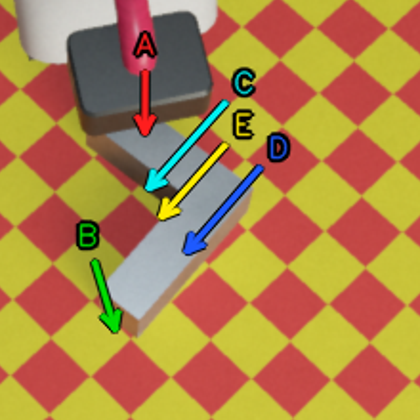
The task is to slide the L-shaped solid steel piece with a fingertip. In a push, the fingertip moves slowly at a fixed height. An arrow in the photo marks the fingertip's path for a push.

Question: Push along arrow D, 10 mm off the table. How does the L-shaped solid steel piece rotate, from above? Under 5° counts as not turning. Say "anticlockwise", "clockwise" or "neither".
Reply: clockwise
